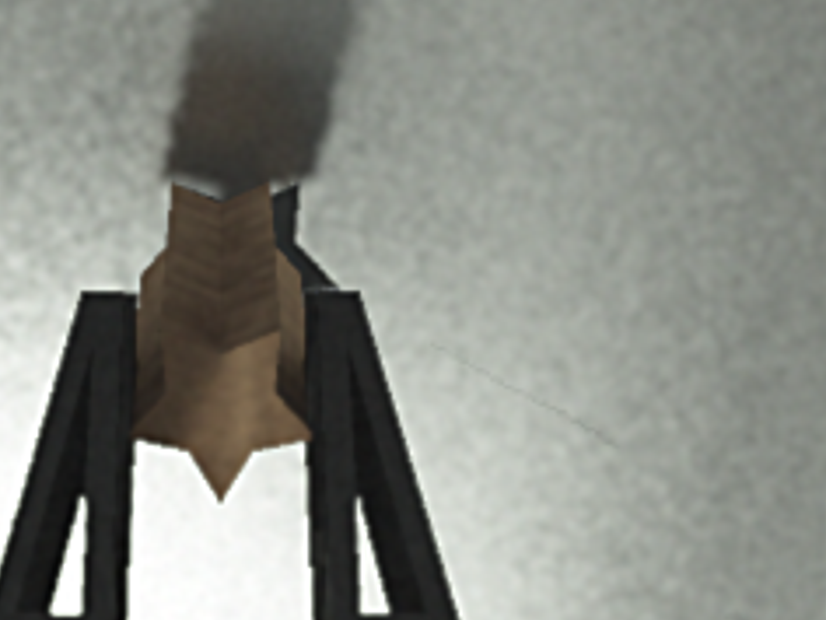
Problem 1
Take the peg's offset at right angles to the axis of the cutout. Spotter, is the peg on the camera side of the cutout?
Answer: Yes

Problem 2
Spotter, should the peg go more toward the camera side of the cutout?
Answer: No

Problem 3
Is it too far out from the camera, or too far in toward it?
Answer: Too far in toward the camera, 3.4 mm.

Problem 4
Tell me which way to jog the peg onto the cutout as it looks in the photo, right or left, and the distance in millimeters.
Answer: Right, 1.8 millimeters

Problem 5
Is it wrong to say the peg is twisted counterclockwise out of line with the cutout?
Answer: Yes

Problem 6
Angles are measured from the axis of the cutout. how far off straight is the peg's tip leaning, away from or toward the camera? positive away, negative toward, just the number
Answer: +3°

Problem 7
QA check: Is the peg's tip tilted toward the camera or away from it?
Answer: The tip is tilted 3° away from the camera.

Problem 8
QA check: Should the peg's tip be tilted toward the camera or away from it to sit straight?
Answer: The tip should be tilted 3° toward the camera.
